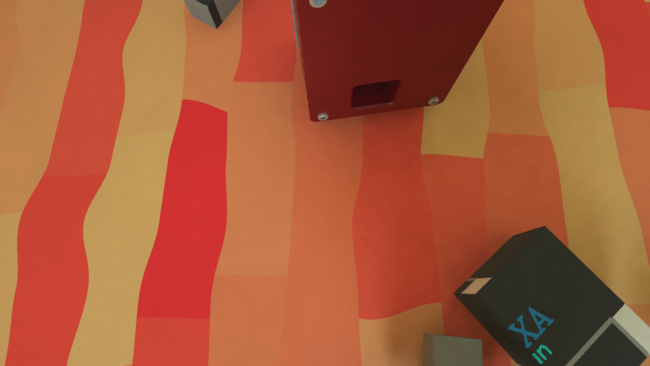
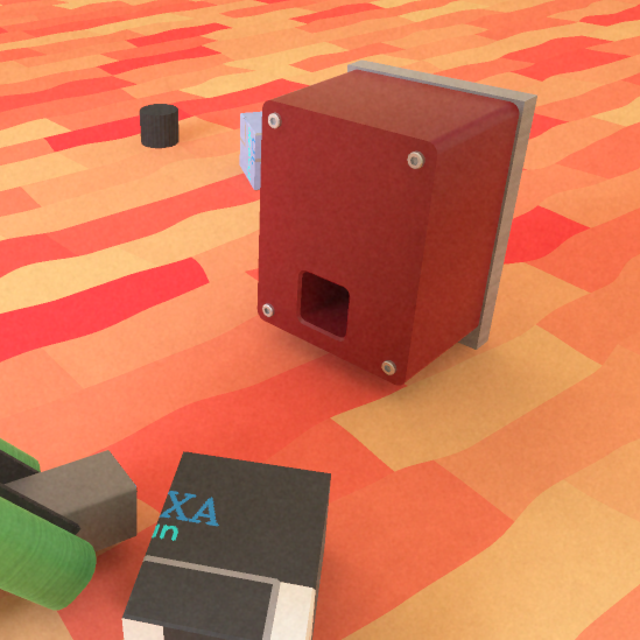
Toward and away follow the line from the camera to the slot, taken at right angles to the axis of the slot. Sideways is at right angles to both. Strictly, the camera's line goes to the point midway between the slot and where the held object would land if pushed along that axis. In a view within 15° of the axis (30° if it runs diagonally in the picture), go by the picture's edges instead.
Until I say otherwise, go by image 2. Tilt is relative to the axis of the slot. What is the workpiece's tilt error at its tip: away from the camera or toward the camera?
The tip is off by 6° toward the camera.

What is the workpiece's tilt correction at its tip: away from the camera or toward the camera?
The tip needs 6° away from the camera.

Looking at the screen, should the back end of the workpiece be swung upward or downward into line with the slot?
downward

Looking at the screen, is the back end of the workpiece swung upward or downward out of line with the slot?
upward

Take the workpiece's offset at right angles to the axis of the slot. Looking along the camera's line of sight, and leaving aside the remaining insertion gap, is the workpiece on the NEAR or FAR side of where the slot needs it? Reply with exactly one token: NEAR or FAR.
NEAR

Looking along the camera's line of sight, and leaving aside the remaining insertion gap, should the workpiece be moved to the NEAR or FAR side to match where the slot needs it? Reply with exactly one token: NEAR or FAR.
FAR

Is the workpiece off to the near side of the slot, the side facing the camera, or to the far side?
near

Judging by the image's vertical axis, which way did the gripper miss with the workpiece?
Down
